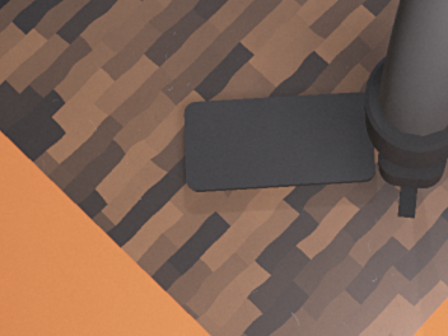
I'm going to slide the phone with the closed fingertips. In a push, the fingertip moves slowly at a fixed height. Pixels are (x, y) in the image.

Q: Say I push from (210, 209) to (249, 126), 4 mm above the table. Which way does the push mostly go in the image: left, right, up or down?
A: up

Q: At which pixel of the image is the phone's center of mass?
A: (279, 141)

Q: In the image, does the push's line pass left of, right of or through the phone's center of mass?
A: Left of it

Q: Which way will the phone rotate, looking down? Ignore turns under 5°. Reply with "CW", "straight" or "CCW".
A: CW
